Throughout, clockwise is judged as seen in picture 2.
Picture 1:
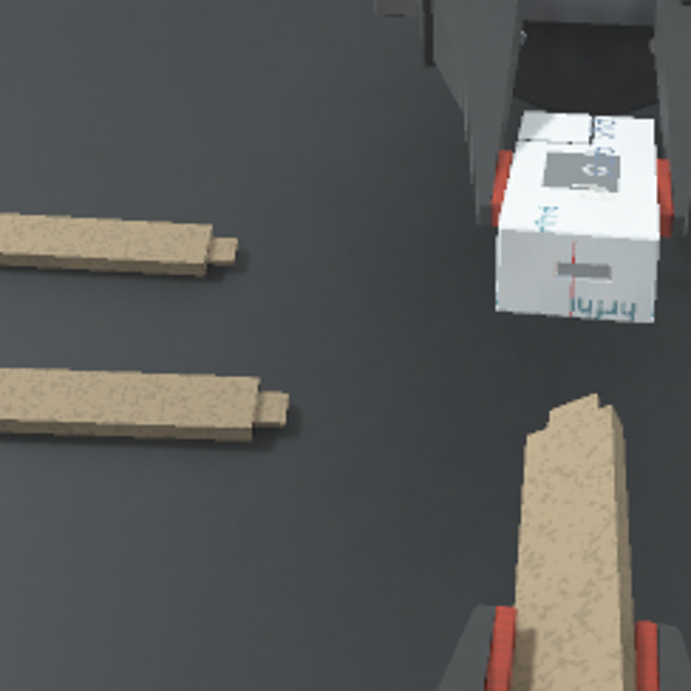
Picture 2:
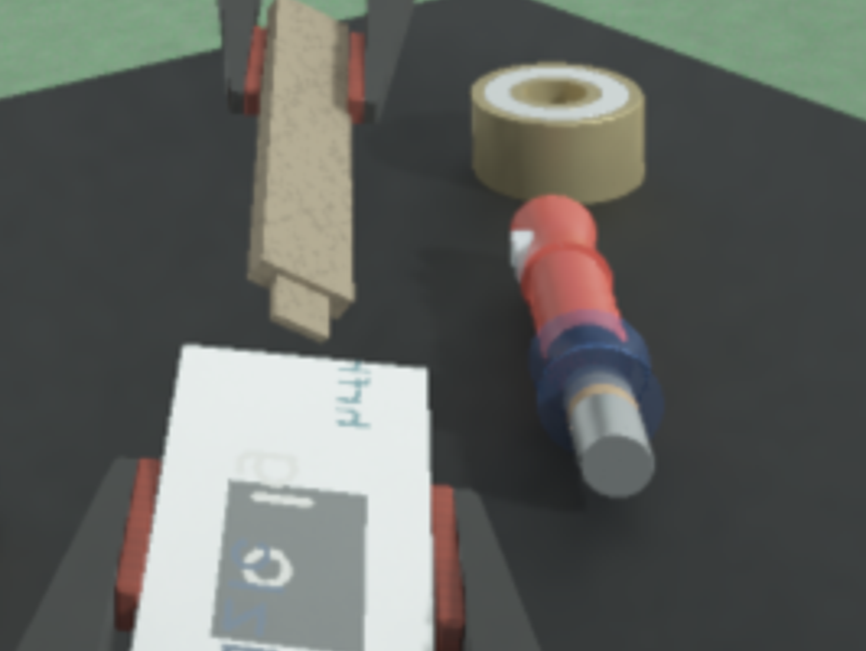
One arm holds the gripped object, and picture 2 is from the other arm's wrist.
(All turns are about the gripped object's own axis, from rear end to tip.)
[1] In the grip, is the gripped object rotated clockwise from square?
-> Yes
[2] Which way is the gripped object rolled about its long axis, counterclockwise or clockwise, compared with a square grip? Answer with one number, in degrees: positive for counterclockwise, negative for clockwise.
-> -27
